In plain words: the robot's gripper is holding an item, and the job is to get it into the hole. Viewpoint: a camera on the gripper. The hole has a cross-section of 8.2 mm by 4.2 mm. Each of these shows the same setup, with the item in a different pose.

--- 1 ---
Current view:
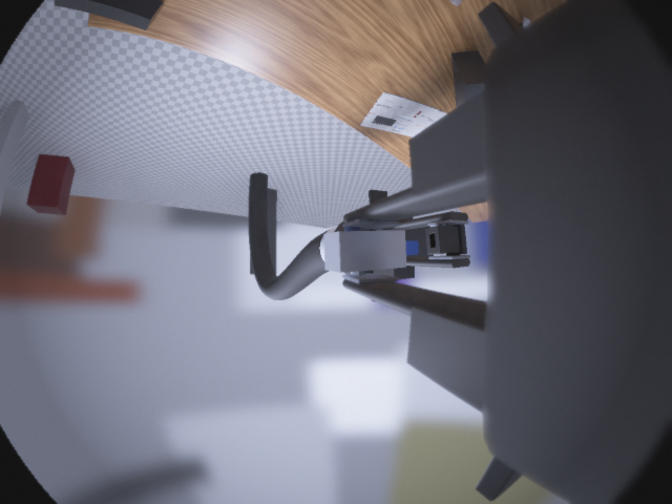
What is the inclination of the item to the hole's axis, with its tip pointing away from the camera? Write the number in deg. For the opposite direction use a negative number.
+5
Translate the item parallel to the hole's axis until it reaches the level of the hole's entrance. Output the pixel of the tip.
(432, 247)
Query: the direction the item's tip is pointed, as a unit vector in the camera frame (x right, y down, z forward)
[0.91, -0.03, 0.42]
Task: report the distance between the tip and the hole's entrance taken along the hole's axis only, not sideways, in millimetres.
12 mm

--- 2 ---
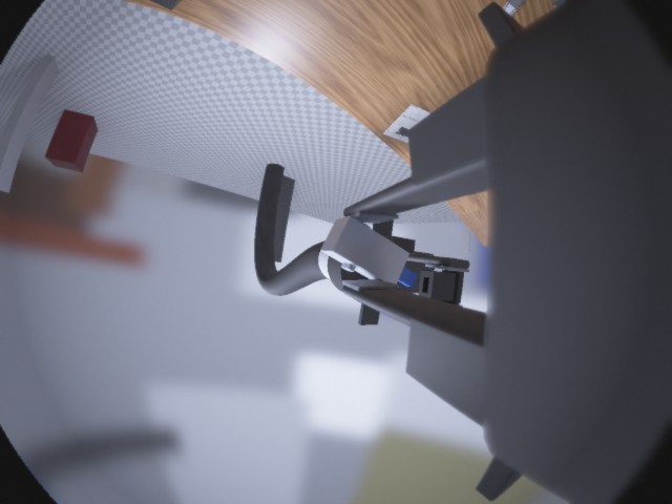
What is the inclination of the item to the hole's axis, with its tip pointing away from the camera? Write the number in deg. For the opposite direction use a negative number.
+5
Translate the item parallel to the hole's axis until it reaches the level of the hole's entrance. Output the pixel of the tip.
(422, 281)
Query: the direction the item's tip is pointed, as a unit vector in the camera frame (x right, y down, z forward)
[0.82, 0.47, 0.32]
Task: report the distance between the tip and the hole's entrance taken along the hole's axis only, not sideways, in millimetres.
6 mm

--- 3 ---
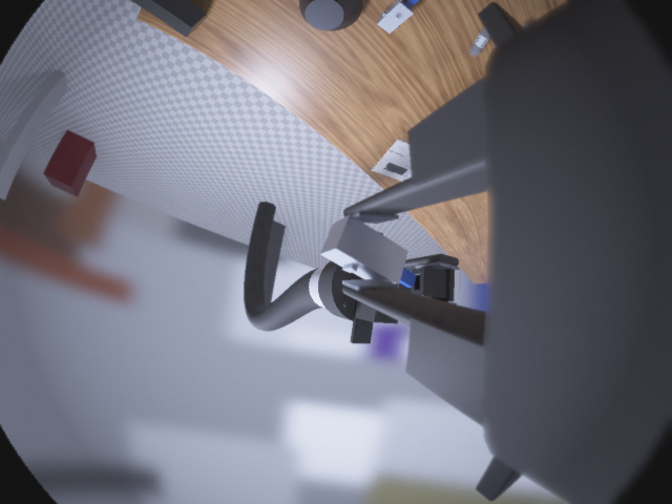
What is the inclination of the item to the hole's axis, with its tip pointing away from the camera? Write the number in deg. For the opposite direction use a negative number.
+3
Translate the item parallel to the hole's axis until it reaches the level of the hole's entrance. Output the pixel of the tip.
(417, 282)
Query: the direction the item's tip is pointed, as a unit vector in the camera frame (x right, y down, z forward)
[0.82, 0.47, 0.32]
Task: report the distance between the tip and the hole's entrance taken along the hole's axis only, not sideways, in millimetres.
3 mm

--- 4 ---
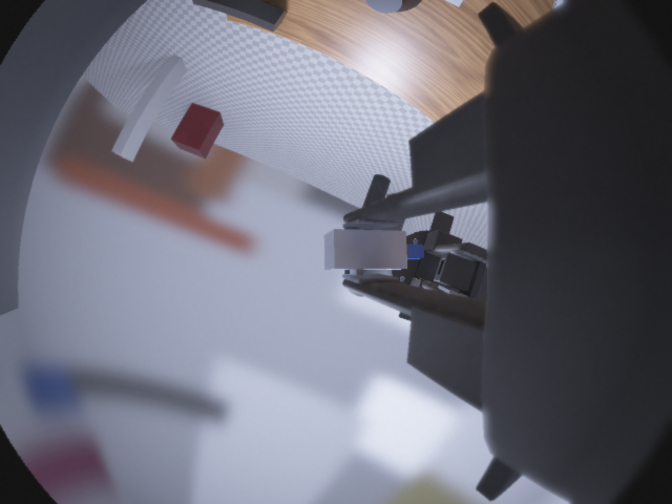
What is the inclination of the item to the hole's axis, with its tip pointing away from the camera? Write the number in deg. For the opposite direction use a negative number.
+28
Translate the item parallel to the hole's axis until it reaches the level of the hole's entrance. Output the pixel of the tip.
(442, 259)
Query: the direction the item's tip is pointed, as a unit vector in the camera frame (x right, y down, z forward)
[0.96, 0.02, 0.29]
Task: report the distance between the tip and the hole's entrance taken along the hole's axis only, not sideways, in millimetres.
12 mm

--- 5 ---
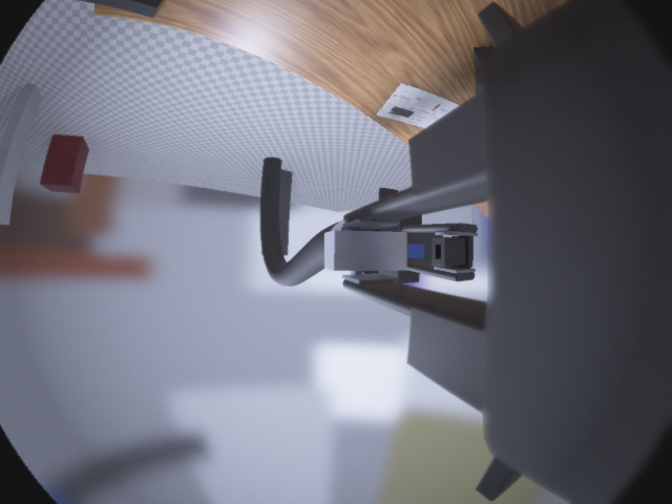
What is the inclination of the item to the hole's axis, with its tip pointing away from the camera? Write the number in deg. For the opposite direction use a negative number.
0
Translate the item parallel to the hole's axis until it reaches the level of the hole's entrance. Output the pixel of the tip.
(438, 251)
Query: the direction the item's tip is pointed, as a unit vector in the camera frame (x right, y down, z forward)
[0.96, 0.02, 0.29]
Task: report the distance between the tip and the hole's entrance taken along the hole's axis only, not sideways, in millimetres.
11 mm

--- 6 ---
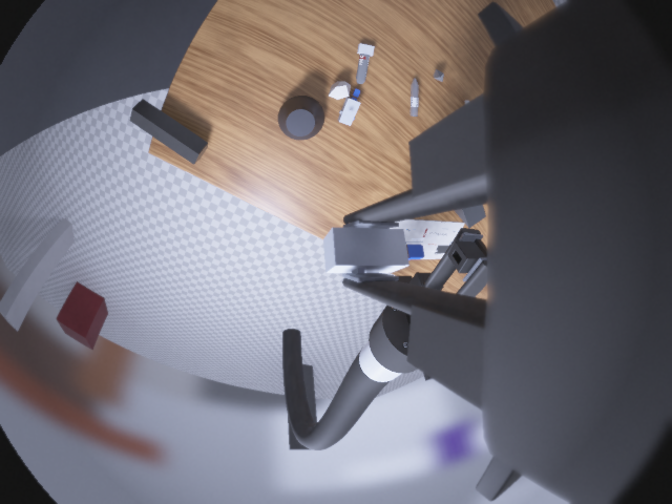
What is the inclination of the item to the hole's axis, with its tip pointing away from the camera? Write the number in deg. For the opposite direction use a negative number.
+6
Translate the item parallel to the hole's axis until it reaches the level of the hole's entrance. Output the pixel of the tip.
(457, 252)
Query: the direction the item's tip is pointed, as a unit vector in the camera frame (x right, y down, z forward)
[0.96, 0.02, 0.29]
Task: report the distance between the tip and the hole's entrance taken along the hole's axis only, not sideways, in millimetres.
25 mm

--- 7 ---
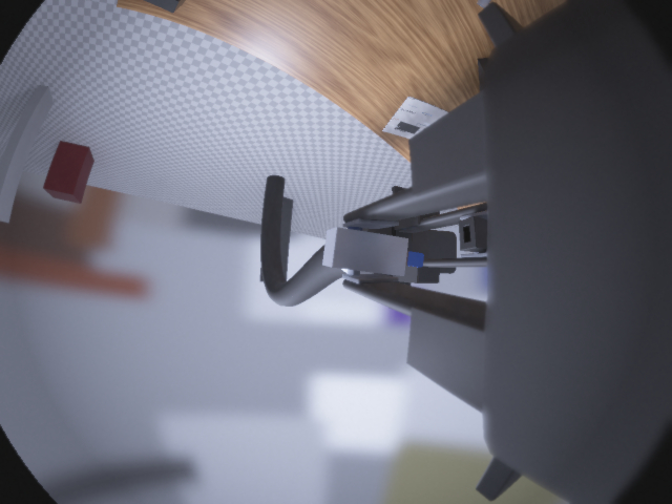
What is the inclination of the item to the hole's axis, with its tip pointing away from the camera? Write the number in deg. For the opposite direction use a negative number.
0
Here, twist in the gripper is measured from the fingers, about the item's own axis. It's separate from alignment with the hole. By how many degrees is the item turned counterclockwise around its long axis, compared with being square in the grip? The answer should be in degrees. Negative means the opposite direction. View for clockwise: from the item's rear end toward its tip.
0
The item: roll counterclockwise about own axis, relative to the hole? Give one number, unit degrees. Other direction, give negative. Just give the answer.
-7
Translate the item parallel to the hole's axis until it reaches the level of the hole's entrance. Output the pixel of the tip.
(440, 261)
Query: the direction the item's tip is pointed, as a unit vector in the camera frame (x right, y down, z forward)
[0.95, 0.14, 0.28]
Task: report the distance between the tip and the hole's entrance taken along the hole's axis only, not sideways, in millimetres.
14 mm

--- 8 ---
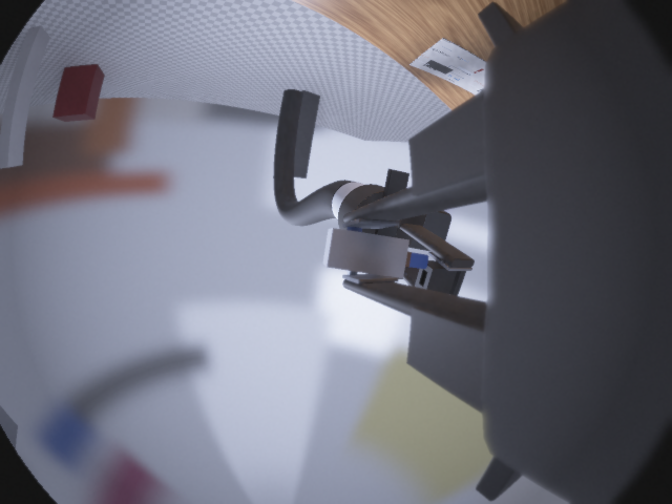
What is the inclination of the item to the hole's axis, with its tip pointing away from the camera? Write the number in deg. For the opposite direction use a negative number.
-5
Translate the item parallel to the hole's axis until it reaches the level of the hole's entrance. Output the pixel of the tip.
(427, 261)
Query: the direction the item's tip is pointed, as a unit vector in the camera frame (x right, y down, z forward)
[0.98, 0.15, 0.15]
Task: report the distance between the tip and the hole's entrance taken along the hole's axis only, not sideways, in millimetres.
0 mm
